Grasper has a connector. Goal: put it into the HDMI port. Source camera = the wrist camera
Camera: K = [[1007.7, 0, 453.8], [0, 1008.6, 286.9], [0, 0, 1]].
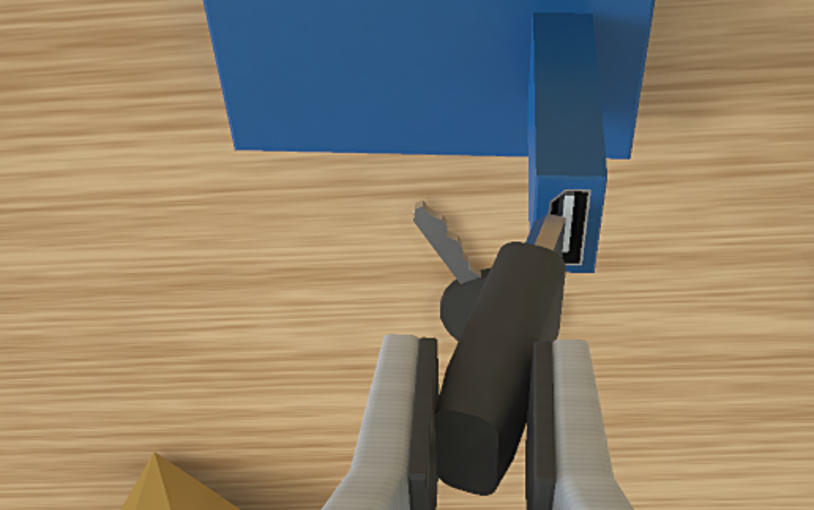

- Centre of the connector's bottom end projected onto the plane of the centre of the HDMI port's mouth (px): (547, 233)
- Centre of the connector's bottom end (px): (547, 249)
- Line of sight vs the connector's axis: 44.9 deg
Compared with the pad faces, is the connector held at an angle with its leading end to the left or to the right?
Right
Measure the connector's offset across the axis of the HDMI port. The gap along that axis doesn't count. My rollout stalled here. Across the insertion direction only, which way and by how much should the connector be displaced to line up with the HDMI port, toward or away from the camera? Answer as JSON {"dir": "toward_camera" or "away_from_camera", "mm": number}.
{"dir": "toward_camera", "mm": 0.9}
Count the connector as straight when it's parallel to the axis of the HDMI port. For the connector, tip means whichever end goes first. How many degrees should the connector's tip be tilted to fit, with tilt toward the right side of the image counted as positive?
-16.2°
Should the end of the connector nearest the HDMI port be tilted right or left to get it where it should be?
left
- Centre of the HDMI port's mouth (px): (566, 228)
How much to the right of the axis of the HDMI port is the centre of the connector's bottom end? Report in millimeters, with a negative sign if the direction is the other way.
-2.9
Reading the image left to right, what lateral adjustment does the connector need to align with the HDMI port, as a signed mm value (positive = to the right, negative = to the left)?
+2.9 mm
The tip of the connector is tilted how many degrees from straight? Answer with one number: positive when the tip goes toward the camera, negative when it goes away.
-2.6°
